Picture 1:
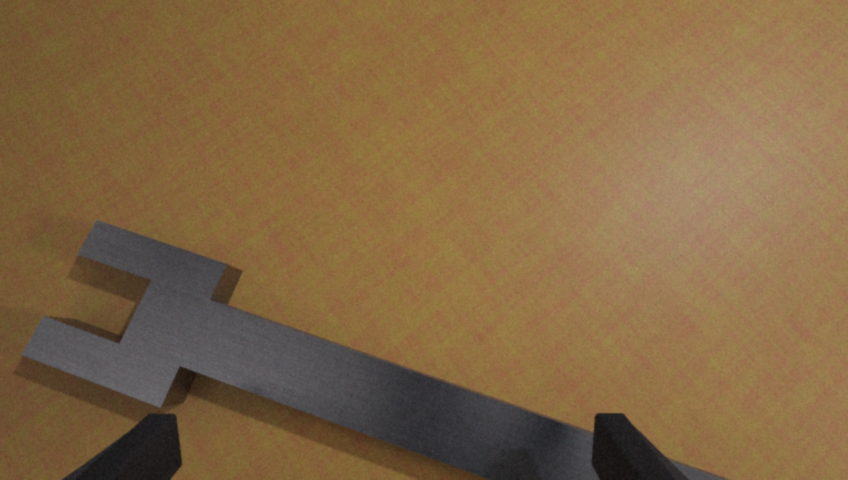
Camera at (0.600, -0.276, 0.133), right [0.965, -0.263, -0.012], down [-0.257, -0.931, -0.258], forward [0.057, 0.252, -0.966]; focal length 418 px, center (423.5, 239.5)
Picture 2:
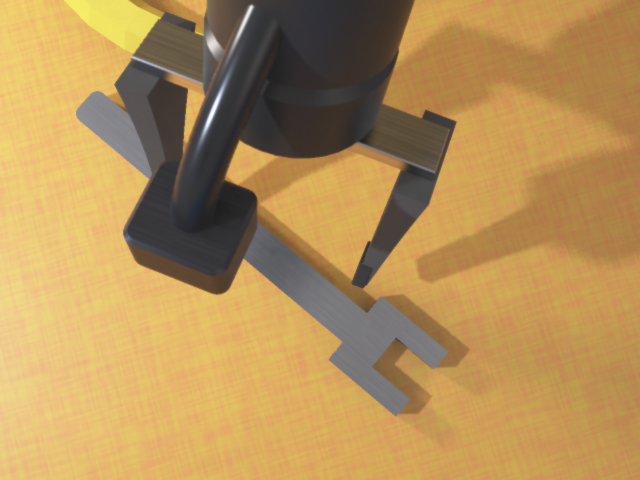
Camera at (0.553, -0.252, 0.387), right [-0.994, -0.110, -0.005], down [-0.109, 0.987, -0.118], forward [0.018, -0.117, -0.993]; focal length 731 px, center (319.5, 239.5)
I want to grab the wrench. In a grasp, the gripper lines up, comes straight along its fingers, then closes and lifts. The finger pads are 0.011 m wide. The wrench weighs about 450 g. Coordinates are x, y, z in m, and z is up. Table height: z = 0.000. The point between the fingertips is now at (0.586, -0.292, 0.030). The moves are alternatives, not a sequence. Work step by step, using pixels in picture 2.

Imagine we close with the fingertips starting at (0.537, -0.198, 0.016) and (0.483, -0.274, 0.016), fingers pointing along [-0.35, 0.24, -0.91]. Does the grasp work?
Open fingertips: (344, 441) and (465, 300)
Their height above the table: 0.016 m
Way in: clear.
Between the pads: nothing. They close 0.002 m short of it.
Answer: No.

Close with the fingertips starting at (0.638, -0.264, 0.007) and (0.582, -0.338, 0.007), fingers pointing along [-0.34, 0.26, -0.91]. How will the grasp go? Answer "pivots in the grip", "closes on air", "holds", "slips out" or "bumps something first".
Open fingertips: (163, 287) and (287, 160)
Their height above the table: 0.007 m
Way in: clear.
The fingers overlap it by 0.007 m from their tips.
Width at the pads: 0.019 m
Once gripped, the pads press on it head-on.
Weight: about 450 g
Center of mass: (265, 253)
The pads can hold that.
Answer: holds
